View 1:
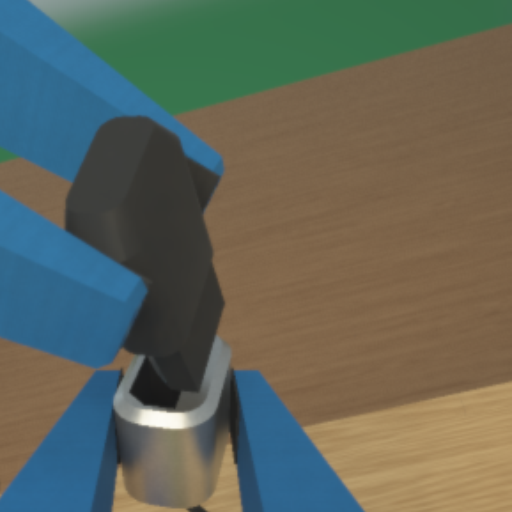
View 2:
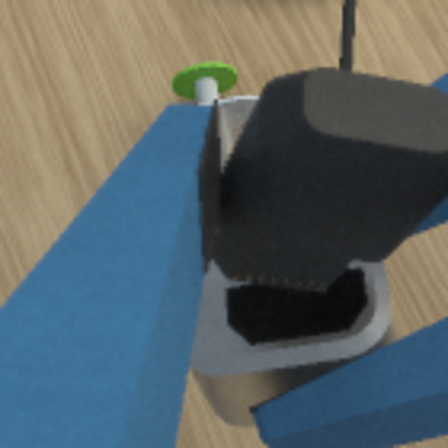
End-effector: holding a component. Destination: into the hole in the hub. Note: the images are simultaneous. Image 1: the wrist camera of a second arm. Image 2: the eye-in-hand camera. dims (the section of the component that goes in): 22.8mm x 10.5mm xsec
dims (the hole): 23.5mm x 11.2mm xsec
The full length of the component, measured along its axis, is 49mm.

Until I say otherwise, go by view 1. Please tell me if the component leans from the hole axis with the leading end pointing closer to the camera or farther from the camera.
farther
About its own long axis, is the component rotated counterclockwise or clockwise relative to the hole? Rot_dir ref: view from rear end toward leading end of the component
clockwise
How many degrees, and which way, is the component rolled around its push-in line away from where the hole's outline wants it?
6.5° clockwise.
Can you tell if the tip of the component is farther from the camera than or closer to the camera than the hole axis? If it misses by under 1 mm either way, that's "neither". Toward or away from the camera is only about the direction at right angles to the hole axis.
neither
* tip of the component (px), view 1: (189, 344)
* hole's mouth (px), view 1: (162, 373)
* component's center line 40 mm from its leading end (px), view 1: (130, 208)
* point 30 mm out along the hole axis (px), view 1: (155, 247)
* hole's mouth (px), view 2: (297, 307)
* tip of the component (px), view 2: (276, 256)
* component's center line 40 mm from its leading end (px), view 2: (357, 143)
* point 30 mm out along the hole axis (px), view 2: (266, 214)
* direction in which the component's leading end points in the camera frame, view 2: [-0.30, 0.42, 0.86]
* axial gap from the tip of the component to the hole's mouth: 7.1 mm
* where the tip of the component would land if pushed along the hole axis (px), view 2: (283, 276)
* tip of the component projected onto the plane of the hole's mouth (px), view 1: (190, 371)
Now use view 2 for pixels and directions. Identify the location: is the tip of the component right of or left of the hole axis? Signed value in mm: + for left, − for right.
0.5
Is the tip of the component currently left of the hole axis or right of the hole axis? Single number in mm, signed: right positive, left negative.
-0.5
